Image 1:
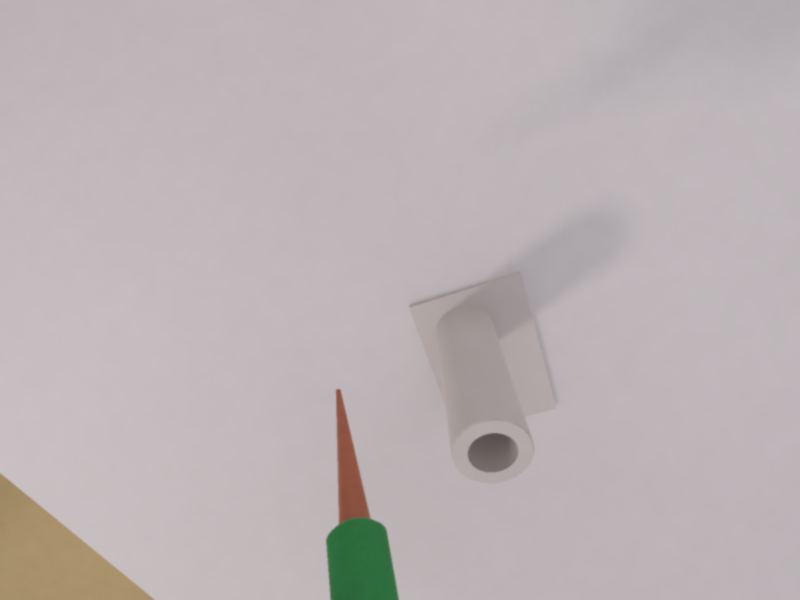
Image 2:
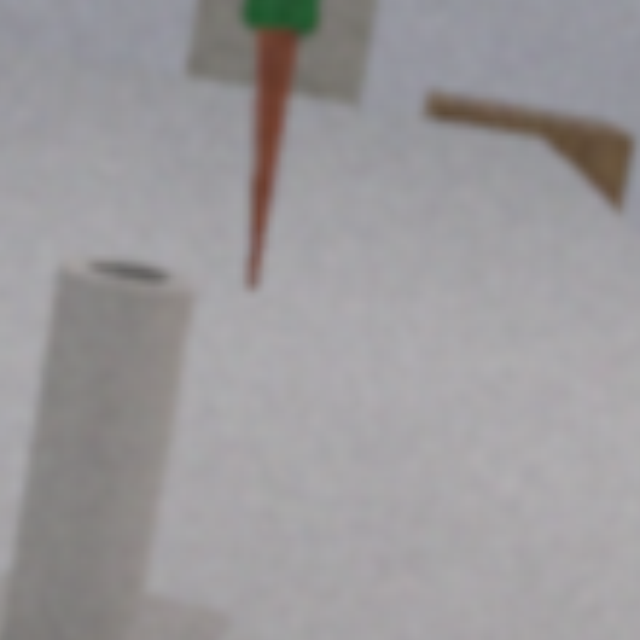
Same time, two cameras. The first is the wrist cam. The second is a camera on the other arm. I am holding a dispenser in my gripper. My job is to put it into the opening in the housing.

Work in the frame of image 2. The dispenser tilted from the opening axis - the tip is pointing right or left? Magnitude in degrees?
3 deg right

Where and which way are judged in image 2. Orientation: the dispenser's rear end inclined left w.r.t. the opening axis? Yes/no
Yes

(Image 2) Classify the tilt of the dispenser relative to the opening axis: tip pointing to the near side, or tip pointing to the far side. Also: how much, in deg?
14 deg to the near side

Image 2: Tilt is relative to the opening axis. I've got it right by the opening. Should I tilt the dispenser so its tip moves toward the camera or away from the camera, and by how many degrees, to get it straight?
Tip away from the camera, 14°

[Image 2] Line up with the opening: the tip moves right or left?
Left

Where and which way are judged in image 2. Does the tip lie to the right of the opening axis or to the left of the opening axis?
Right

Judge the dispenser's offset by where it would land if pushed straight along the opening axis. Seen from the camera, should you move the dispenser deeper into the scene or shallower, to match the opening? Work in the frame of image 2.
Deeper

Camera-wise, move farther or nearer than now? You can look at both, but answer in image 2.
Farther
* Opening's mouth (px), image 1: (492, 453)
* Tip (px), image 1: (338, 390)
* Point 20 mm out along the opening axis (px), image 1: (508, 518)
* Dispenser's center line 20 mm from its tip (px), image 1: (348, 467)
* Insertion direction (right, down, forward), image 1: [0.01, -0.44, 0.90]
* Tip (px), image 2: (251, 289)
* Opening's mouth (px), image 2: (128, 271)
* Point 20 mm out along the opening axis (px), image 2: (150, 135)
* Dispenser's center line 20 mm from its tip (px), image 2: (268, 131)
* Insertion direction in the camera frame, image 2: [-0.17, 0.97, 0.15]
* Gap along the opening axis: 8 mm
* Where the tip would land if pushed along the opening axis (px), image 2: (241, 348)
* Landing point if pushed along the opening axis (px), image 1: (341, 371)
